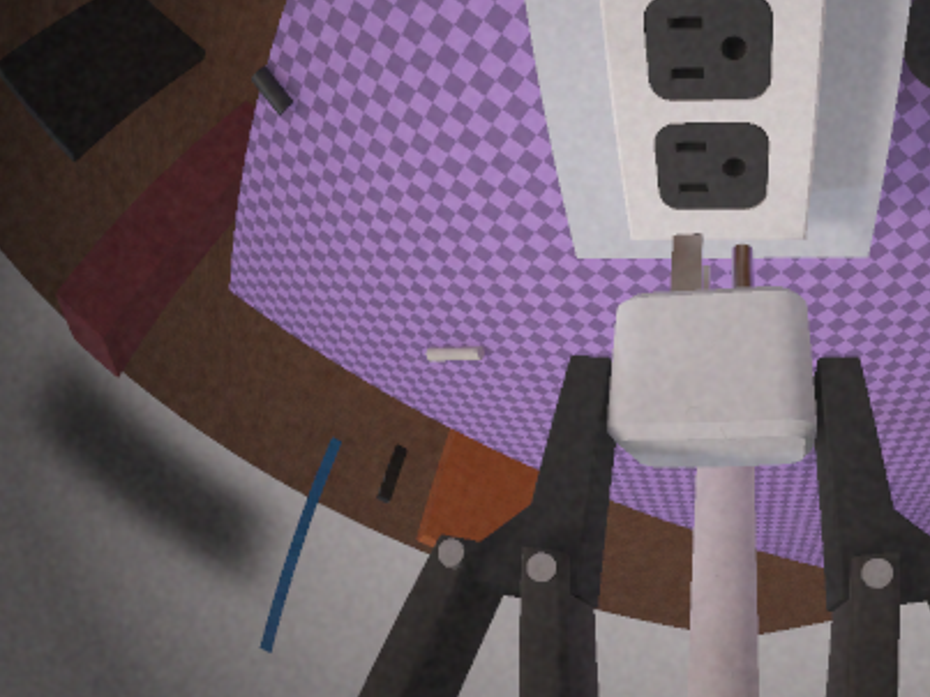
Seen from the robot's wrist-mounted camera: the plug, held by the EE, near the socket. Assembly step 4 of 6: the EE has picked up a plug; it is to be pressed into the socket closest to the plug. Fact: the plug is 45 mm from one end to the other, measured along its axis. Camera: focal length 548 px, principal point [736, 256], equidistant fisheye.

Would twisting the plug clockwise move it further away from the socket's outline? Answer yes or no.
No

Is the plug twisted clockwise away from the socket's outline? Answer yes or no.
No

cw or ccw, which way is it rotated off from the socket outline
ccw

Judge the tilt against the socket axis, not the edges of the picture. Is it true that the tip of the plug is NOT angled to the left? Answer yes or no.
no

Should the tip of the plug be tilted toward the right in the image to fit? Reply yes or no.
yes

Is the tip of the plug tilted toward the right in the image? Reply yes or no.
no

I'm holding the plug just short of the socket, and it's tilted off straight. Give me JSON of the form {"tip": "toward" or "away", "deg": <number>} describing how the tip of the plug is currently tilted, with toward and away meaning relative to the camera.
{"tip": "toward", "deg": 16}

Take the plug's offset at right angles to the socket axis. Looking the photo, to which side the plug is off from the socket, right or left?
Right

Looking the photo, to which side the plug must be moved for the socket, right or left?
Left

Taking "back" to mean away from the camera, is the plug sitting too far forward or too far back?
too far back

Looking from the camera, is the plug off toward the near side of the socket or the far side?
Far side

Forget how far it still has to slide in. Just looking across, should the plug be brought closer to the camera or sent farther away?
closer
